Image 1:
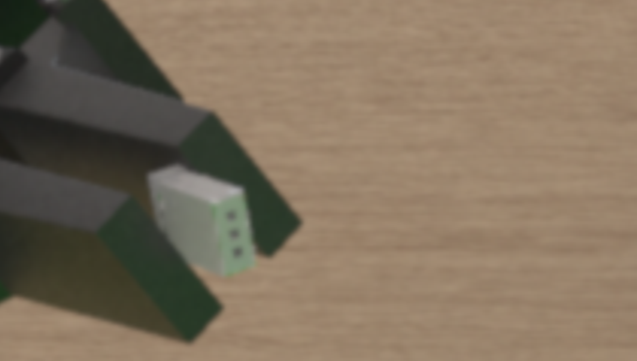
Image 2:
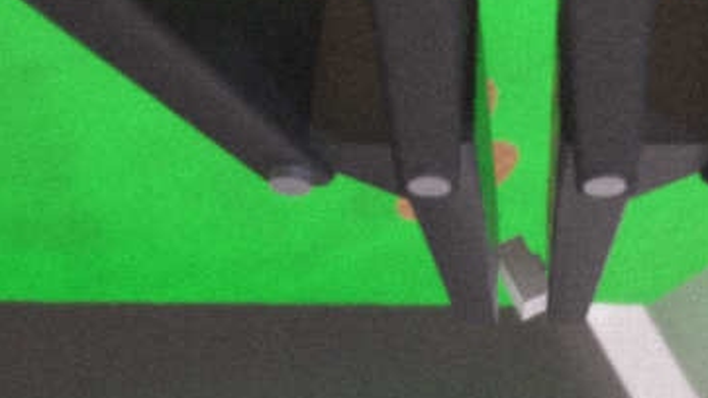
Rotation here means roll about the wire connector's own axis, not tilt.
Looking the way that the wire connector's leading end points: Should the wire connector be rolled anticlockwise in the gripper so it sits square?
no
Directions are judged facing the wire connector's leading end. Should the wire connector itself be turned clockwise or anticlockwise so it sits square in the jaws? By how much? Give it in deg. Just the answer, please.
anticlockwise, 28°
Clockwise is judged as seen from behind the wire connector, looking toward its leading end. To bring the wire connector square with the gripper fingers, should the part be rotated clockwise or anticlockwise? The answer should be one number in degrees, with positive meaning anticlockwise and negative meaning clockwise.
-28
